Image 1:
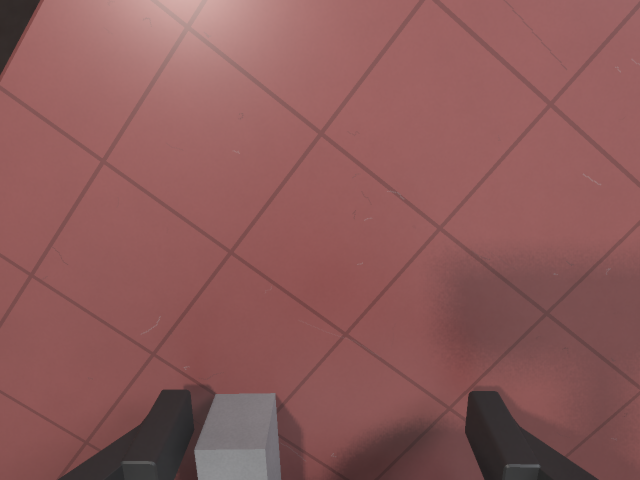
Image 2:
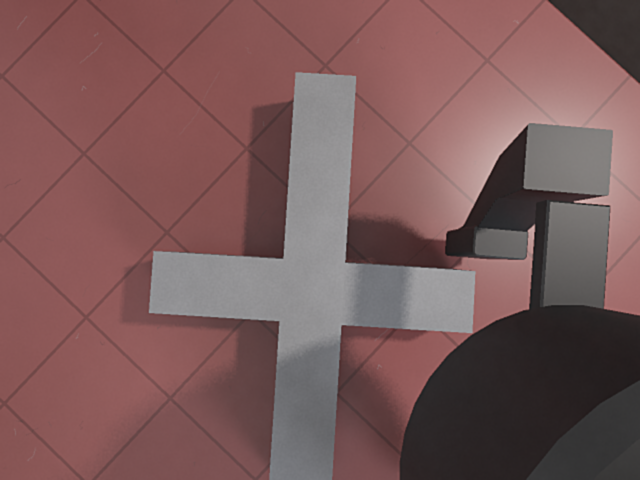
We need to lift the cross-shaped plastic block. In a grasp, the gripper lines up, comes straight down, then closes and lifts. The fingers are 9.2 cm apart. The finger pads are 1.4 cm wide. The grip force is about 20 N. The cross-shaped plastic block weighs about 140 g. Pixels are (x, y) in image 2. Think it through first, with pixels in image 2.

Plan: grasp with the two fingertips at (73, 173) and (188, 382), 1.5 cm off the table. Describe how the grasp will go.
Way in: clear.
The fingers overlap it by 1.3 cm from their tips.
They only catch its edge, so the first finger pushes it aside.
Answer: A finger catches its edge, and pushes it aside.
